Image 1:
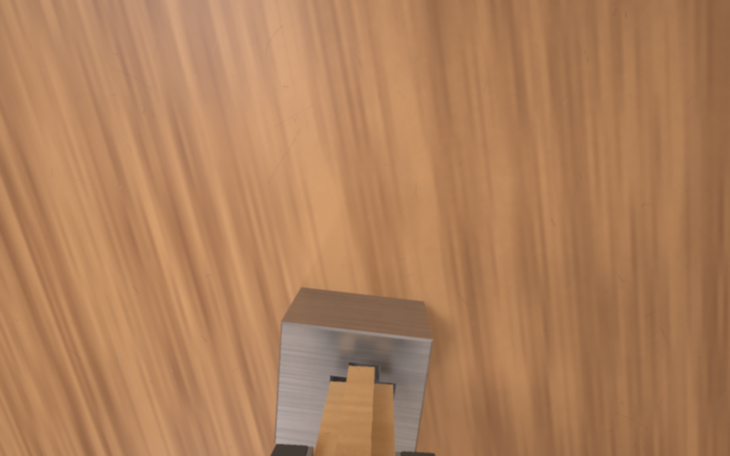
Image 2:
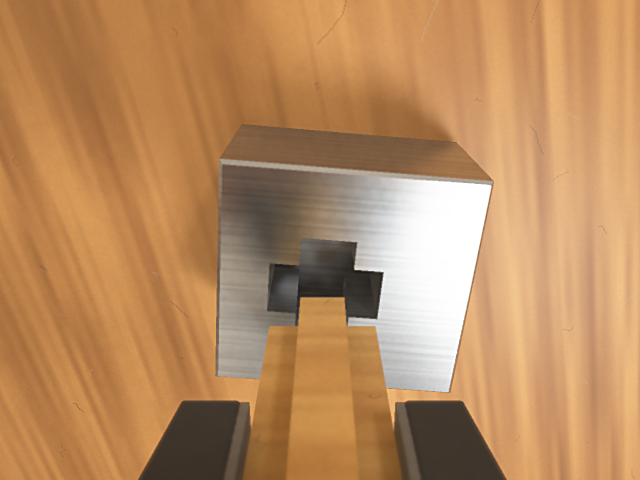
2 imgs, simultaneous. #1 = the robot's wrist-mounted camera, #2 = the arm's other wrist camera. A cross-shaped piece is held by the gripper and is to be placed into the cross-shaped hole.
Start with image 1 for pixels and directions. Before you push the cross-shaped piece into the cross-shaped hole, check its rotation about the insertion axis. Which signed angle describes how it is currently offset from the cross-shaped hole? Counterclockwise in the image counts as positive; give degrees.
+4.9°

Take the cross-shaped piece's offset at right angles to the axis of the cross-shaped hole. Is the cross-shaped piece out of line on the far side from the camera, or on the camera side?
On the camera side, 6.2 mm.

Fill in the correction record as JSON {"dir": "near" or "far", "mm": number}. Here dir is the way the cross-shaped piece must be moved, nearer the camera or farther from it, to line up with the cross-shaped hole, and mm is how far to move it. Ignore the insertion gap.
{"dir": "far", "mm": 6.2}

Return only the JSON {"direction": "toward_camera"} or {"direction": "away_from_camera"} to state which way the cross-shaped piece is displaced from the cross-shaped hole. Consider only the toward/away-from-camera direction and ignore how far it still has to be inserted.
{"direction": "toward_camera"}

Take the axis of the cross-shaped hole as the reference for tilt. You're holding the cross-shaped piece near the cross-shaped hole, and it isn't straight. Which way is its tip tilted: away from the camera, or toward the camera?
toward
